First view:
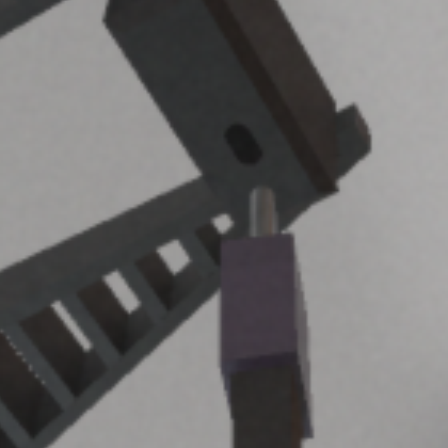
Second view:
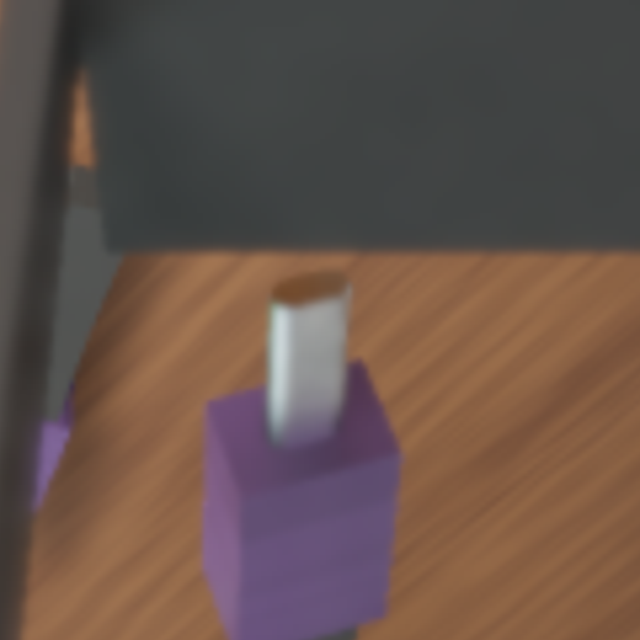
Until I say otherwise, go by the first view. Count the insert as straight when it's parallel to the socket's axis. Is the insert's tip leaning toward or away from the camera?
It's leaning toward the camera.

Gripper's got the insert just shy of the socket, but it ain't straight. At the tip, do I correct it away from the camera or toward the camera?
Away

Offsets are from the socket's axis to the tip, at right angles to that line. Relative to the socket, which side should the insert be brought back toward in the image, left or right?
Left

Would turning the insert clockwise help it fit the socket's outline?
No.

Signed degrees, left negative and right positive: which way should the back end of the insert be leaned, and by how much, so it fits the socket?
-1.8°

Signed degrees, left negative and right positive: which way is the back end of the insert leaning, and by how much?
+1.8°
